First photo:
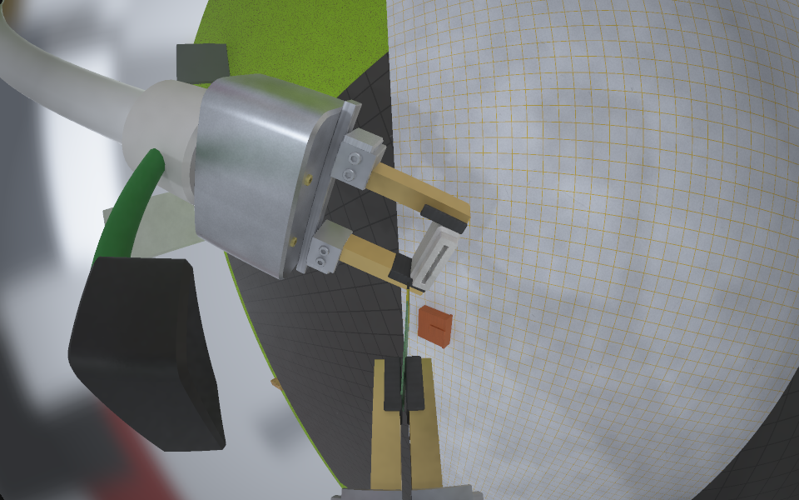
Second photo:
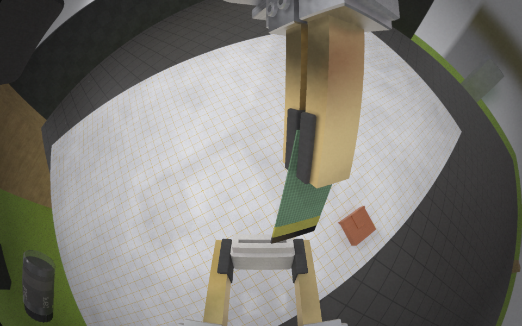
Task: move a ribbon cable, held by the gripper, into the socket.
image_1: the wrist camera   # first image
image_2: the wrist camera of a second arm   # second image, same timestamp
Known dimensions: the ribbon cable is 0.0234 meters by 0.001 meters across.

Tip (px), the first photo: (408, 298)
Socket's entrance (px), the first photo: (434, 266)
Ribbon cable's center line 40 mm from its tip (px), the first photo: (403, 381)
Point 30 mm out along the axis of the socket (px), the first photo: (433, 313)
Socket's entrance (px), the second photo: (262, 241)
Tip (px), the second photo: (293, 236)
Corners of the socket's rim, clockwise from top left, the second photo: (238, 239), (286, 239), (286, 242), (238, 242)
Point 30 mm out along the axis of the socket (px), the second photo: (262, 198)
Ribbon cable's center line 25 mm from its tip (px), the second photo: (308, 191)
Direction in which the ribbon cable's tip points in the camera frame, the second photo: [-0.14, 0.89, 0.43]
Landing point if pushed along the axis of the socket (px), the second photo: (291, 249)
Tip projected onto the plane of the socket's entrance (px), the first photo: (410, 282)

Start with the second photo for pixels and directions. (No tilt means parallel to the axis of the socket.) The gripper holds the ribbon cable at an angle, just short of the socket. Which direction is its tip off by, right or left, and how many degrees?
Left, 7.1 degrees

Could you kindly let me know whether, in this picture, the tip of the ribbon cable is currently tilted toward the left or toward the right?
The tip is tilted toward the left.

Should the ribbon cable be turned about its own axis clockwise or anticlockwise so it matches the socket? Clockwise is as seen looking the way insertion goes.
Clockwise

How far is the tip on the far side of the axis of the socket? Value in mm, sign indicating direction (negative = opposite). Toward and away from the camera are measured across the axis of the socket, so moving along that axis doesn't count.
-4.0

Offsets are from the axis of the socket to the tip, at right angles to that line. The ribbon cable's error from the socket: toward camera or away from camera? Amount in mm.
Toward camera, 4.0 mm.

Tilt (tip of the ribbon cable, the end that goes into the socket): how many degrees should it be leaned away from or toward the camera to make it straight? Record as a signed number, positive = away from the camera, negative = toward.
6.6°

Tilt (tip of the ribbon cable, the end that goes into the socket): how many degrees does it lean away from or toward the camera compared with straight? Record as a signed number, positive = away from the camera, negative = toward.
-6.6°
